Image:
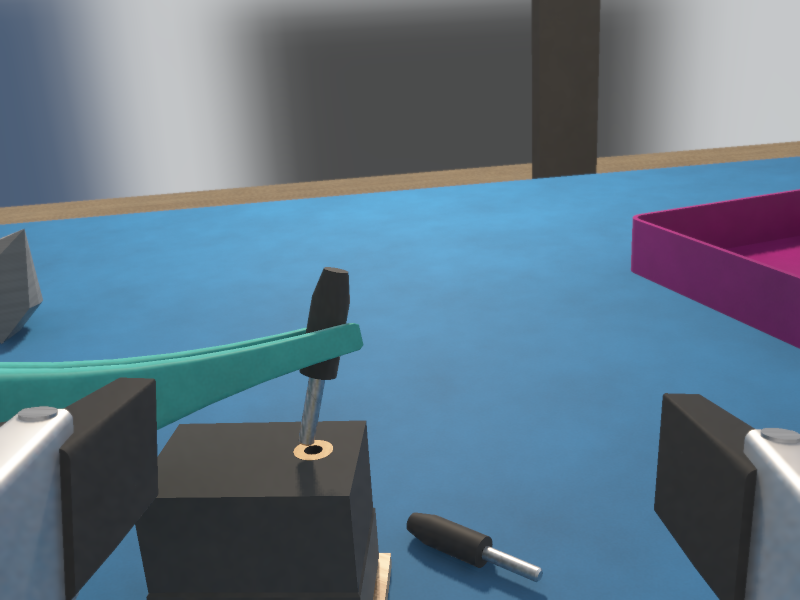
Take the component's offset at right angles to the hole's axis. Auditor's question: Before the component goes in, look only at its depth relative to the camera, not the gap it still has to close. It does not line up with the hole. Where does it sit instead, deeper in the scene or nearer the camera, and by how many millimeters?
Nearer the camera, 1.9 mm
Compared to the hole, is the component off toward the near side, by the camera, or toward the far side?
Toward the near side, 1.9 mm.
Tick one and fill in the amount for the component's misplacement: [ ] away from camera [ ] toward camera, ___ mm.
Toward camera, 1.9 mm
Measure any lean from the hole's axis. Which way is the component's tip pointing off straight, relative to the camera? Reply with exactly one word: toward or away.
toward
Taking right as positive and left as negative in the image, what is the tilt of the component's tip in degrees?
-15.0°
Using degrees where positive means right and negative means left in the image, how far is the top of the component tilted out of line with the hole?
15.0°
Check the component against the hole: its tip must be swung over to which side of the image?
Right
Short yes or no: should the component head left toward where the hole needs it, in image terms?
No
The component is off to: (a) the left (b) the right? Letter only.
a
